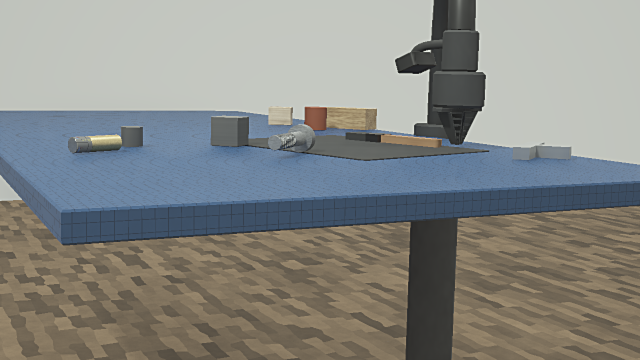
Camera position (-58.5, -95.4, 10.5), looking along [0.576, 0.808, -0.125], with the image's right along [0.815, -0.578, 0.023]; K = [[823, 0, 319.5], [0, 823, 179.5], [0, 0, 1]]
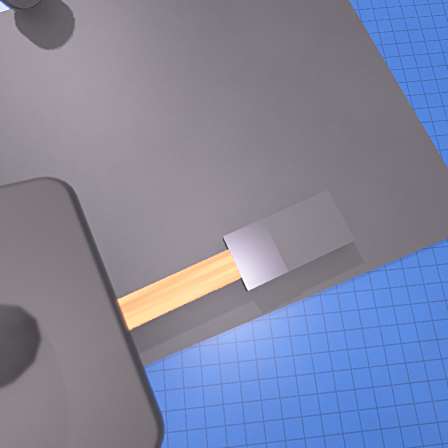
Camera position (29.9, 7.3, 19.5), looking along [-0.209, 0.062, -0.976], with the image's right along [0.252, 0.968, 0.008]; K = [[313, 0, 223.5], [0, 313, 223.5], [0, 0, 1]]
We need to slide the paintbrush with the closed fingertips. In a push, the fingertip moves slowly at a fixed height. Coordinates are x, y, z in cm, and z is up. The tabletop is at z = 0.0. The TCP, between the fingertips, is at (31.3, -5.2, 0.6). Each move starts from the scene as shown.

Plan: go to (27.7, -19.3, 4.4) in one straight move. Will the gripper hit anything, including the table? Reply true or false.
false

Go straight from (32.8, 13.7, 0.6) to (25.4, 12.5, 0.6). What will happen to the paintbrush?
It slides, and turns counterclockwise by about 25° (seen from above).

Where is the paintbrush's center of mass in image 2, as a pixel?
(224, 269)

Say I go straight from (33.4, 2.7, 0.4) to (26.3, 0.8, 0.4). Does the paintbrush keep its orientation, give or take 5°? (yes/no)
no

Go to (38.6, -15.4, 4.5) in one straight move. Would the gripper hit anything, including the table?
No

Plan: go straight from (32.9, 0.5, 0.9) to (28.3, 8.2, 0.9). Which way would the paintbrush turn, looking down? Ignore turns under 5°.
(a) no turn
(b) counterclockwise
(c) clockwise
c

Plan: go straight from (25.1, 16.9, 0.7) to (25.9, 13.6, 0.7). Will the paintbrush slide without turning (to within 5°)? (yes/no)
yes

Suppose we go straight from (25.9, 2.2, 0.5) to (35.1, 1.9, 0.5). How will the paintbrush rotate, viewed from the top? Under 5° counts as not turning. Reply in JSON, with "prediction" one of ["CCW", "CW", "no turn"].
{"prediction": "CCW"}

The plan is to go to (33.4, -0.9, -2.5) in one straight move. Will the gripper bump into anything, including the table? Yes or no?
Yes

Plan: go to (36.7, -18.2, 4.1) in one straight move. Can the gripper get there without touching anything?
Yes

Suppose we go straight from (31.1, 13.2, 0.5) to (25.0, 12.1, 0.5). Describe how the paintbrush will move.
It slides, and turns counterclockwise by about 30° (seen from above).

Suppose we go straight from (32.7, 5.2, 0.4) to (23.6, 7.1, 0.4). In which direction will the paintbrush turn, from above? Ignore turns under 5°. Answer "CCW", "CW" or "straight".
CW

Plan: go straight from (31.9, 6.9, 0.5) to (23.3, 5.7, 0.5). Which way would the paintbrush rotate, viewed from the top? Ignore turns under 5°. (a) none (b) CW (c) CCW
b

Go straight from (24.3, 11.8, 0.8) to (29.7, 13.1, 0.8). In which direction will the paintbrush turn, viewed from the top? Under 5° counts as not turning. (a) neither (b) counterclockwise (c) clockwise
c
